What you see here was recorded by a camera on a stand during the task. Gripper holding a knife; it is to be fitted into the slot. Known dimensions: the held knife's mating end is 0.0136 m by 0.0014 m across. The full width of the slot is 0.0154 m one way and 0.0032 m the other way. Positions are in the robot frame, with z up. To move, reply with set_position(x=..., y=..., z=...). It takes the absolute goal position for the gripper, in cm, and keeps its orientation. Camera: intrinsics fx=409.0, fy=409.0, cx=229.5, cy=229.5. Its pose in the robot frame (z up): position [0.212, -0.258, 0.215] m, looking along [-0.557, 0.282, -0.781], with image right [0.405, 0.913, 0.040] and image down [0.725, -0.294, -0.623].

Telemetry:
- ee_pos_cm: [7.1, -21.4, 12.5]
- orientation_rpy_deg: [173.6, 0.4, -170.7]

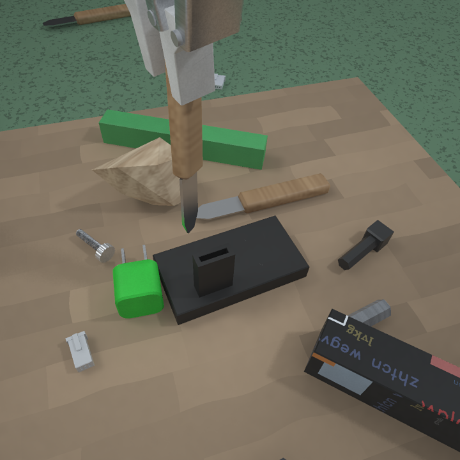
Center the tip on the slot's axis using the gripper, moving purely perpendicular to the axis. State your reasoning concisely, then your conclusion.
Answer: Now at [7.1, -21.4, 12.5]
Move by [1.3, 0.7, 0.0]
x: 7.1 + 1.3 = 8.4
y: -21.4 + 0.7 = -20.7
z: 12.5 + 0.0 = 12.5
=> set_position(x=8.4, y=-20.7, z=12.5)
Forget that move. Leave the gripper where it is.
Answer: set_position(x=7.1, y=-21.4, z=12.5)
